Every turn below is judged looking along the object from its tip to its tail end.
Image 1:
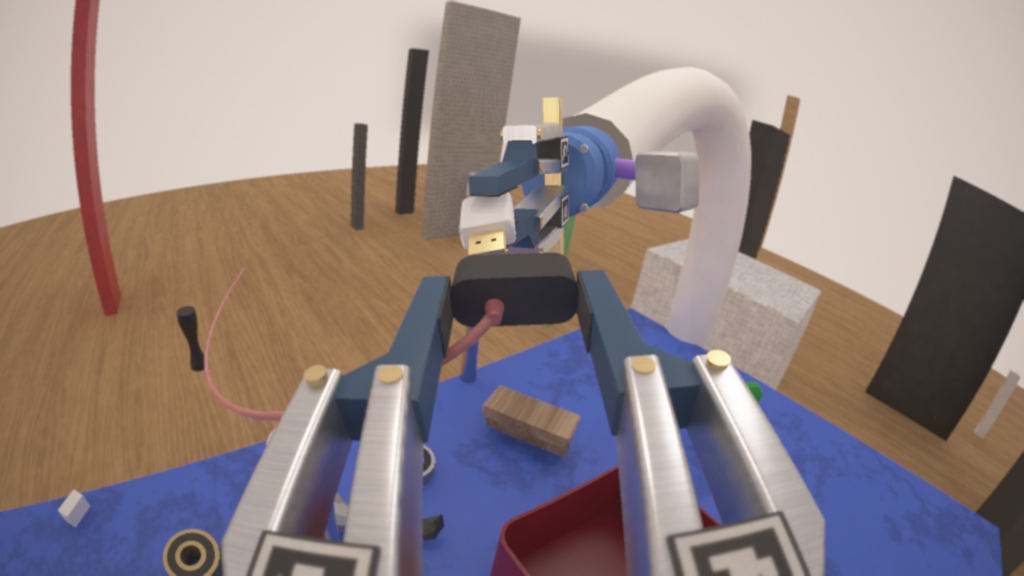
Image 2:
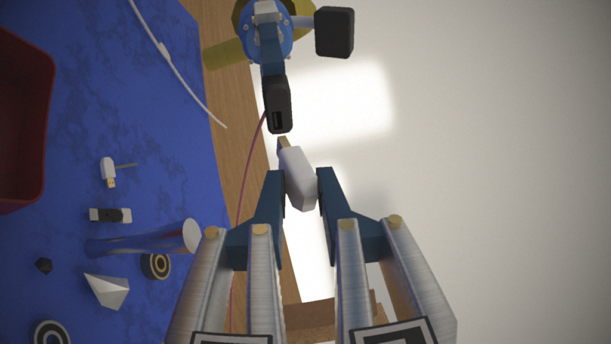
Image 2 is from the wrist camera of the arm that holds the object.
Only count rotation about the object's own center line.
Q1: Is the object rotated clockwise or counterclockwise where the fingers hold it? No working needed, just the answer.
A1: Counterclockwise
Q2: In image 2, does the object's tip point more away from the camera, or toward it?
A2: Away
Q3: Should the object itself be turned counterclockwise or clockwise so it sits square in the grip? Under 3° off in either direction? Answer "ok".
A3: Clockwise
